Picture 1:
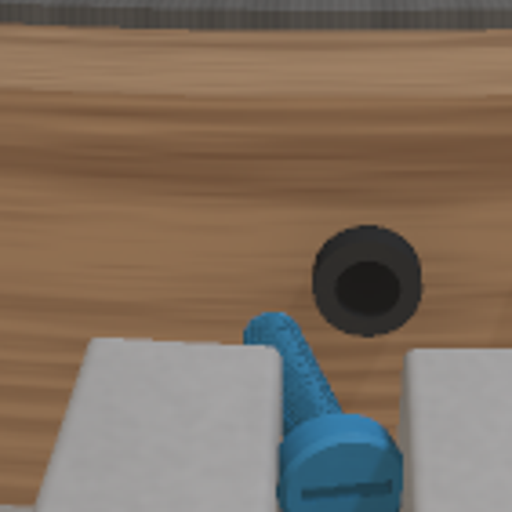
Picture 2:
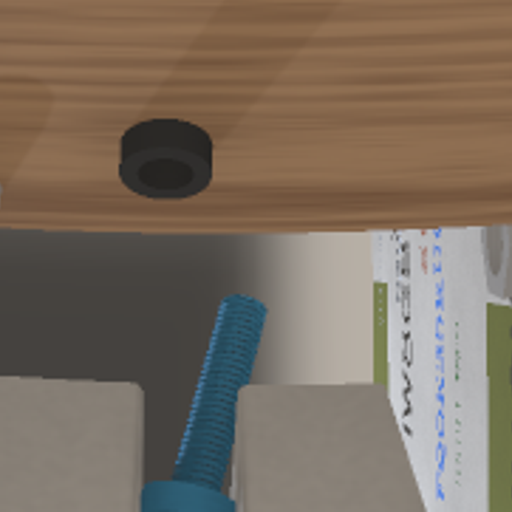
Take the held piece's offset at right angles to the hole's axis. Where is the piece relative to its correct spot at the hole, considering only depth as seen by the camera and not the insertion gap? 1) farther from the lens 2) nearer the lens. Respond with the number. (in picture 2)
1
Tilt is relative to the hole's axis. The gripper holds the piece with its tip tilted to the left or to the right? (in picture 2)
The tip is tilted to the right.
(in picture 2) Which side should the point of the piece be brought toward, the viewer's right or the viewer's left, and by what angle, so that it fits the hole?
The viewer's left, 13°
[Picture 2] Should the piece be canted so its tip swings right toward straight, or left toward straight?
Left
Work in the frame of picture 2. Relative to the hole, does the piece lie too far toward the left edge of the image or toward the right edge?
It lies too far toward the right edge.
